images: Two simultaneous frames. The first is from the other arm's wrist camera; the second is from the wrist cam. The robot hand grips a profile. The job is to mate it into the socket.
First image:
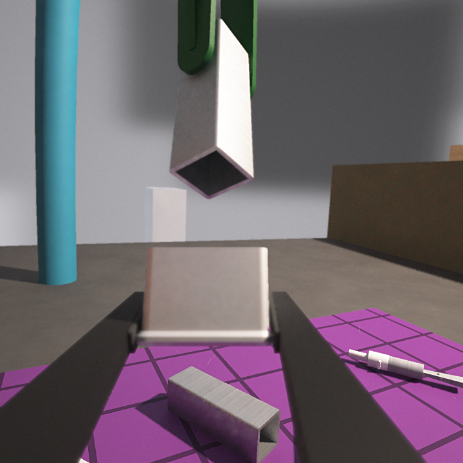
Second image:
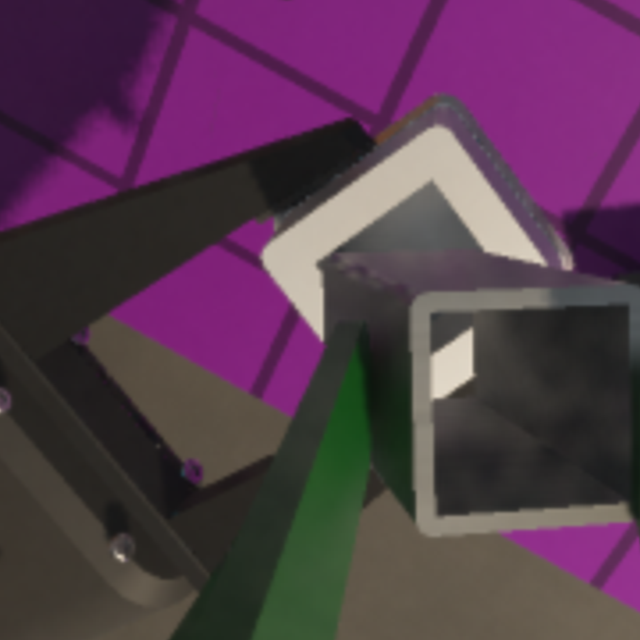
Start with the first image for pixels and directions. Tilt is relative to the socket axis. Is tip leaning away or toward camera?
toward

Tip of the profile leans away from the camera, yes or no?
No

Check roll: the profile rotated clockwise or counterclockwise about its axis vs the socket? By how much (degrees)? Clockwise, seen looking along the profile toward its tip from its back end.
36° clockwise

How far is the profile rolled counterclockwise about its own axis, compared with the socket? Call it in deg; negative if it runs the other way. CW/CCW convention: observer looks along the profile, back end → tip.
-36

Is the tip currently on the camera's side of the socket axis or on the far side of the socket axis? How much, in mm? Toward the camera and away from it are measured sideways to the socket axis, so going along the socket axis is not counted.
0.0 mm
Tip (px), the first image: (212, 175)
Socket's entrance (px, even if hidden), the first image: (210, 256)
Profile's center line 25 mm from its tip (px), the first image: (213, 119)
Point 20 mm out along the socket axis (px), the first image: (211, 194)
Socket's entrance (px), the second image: (416, 279)
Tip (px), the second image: (405, 332)
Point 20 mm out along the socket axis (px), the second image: (408, 318)
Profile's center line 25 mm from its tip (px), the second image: (444, 356)
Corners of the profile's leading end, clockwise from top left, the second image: (321, 253), (483, 248), (487, 408), (326, 417)
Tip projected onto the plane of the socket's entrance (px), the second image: (416, 279)
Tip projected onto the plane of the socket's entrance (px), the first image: (210, 256)

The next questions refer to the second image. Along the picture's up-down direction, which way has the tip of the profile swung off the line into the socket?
Downward
